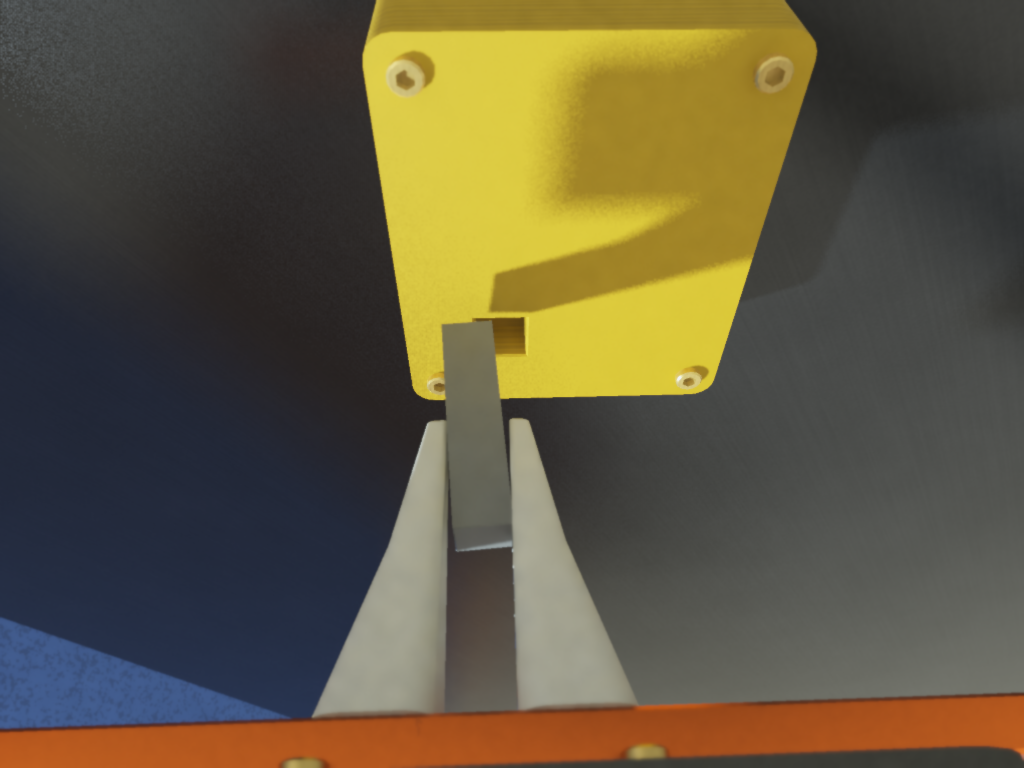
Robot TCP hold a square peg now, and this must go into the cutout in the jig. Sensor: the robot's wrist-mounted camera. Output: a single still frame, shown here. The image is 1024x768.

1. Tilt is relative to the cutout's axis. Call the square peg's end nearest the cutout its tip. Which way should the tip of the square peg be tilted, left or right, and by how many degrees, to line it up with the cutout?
Right, 4 degrees

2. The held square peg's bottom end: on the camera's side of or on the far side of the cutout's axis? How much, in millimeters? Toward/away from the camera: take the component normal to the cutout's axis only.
camera's side, 7.1 mm

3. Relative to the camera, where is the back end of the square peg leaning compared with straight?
Away from the camera

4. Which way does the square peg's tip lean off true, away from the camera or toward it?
Toward

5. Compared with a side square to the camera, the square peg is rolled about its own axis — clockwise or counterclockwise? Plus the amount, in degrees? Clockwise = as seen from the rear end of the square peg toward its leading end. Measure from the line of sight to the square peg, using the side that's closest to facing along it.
clockwise, 1 degree
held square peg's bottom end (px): [467, 337]
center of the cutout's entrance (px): [500, 337]
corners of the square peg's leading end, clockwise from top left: [441, 323], [491, 319], [492, 350], [444, 353]
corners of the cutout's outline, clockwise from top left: [474, 319], [526, 318], [525, 355], [476, 356]
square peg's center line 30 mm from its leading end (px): [480, 497]
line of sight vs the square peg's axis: 51 degrees
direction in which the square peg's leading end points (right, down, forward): [-0.10, -0.82, 0.57]
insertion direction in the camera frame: [-0.04, -0.74, 0.67]
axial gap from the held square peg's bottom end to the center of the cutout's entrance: 7.0 mm
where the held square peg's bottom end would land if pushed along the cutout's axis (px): [468, 309]
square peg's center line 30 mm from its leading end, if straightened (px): [465, 485]
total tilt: 8 degrees
